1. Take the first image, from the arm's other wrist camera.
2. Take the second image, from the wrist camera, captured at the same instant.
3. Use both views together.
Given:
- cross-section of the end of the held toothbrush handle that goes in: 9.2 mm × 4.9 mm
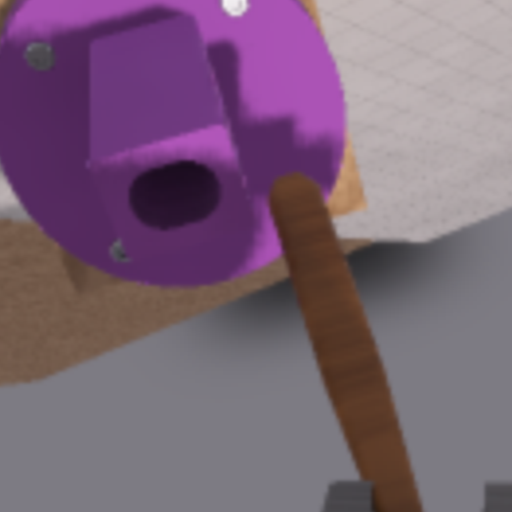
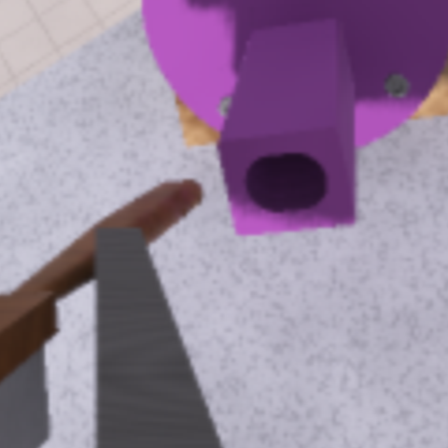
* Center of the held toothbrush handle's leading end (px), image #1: (289, 181)
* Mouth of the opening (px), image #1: (175, 195)
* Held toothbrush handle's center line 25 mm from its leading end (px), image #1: (324, 286)
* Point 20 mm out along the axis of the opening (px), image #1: (183, 247)
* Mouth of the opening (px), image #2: (285, 182)
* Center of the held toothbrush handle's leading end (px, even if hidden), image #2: (183, 191)
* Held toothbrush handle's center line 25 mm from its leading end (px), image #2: (151, 213)
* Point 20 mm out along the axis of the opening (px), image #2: (278, 237)
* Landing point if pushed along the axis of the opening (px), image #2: (186, 184)
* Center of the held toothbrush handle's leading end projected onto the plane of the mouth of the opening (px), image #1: (286, 174)

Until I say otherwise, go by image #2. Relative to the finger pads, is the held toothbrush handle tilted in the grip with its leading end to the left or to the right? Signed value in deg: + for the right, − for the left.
17

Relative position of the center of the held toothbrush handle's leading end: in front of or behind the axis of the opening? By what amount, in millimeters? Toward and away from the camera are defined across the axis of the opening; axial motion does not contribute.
6.2 mm behind

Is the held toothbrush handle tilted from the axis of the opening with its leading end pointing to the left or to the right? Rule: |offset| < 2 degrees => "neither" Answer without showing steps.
Right

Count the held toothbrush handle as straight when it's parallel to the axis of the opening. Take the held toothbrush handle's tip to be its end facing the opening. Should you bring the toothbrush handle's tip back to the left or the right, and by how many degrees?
The left, 7°

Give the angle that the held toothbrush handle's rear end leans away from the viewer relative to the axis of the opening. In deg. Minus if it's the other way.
-16

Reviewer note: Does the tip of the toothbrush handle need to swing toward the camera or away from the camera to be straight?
The tip needs to swing 16° toward the camera.

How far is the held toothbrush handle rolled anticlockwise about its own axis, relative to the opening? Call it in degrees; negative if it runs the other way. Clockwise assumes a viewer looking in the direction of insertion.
-2

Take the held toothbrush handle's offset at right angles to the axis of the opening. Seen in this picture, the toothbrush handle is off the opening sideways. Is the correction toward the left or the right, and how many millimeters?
Toward the right, 18.0 mm

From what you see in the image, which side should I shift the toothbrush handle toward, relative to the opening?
The right

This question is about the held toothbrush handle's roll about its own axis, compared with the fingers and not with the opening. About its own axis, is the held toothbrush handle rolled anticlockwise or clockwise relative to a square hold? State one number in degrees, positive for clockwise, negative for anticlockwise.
-5
